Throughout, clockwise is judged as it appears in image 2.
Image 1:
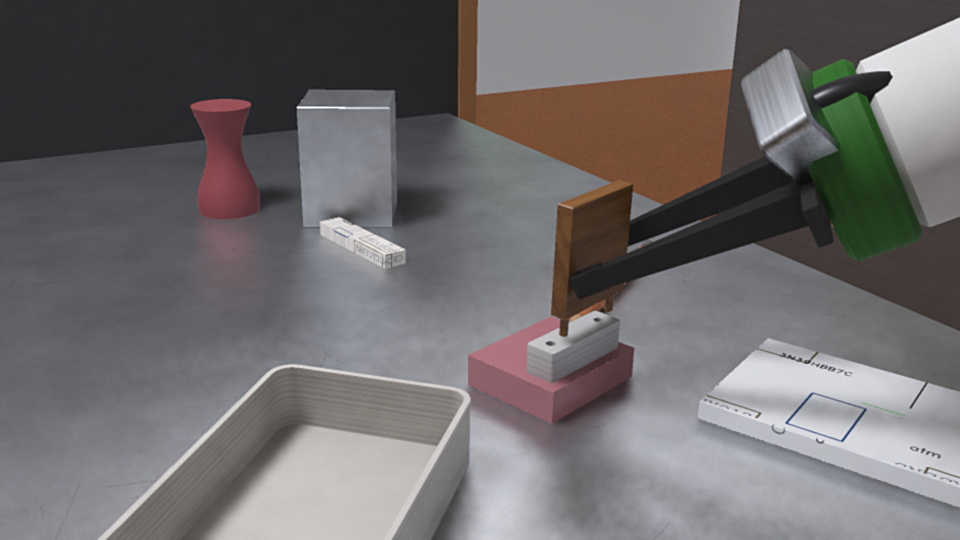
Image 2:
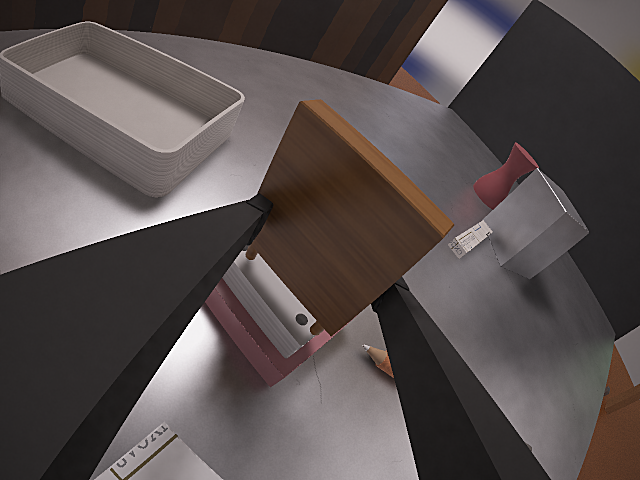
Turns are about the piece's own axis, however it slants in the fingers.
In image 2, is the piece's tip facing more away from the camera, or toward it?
Away
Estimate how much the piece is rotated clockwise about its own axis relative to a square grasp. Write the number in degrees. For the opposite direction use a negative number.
27
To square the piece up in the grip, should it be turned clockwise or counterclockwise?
Counterclockwise
